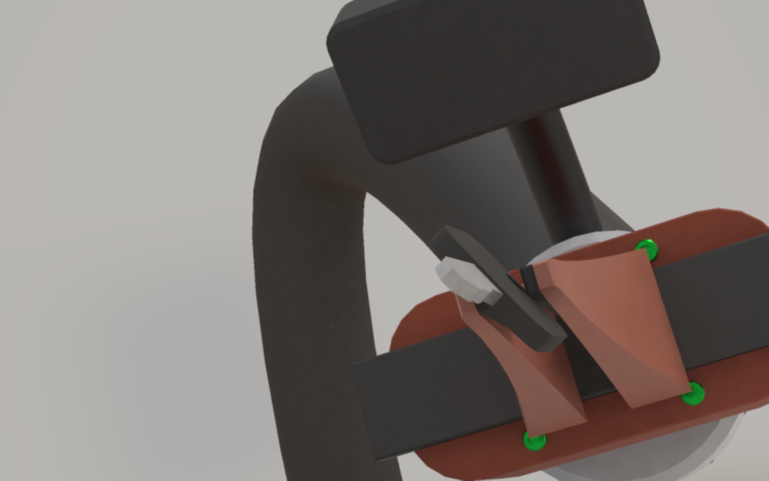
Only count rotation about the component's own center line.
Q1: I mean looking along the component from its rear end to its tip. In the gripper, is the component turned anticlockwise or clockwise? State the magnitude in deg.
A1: clockwise, 27°

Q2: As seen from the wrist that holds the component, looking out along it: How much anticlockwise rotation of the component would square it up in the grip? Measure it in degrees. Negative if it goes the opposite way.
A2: 27
